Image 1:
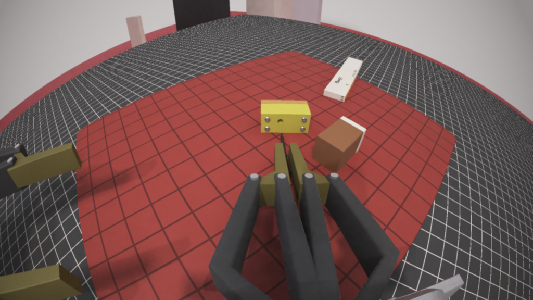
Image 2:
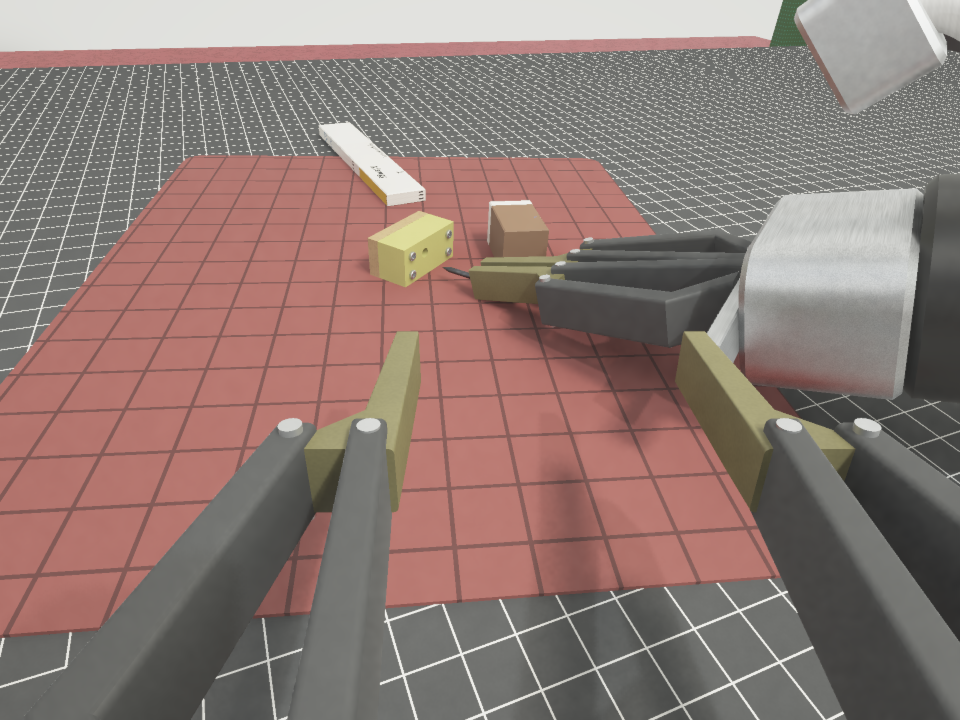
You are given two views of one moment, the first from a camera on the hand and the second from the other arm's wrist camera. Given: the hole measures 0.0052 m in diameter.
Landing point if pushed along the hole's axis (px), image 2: [425, 261]
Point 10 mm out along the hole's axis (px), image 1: [281, 128]
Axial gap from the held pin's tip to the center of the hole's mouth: 1.08 cm
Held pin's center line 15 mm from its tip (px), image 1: [283, 145]
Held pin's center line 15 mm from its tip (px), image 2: [467, 275]
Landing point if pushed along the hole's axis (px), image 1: [280, 126]
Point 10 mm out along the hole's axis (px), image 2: [440, 258]
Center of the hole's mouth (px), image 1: [280, 121]
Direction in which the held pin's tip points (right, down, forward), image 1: [-0.04, -0.70, 0.71]
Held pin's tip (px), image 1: [281, 133]
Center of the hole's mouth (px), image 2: [424, 252]
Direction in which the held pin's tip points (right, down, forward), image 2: [-0.87, -0.32, 0.37]

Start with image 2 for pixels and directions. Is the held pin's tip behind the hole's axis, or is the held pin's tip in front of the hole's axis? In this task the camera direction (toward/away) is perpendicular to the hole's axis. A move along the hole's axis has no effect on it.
Behind

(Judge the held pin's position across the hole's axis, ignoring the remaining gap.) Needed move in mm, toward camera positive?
2.8 mm
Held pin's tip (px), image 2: [442, 267]
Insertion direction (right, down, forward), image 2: [-0.85, -0.35, 0.40]
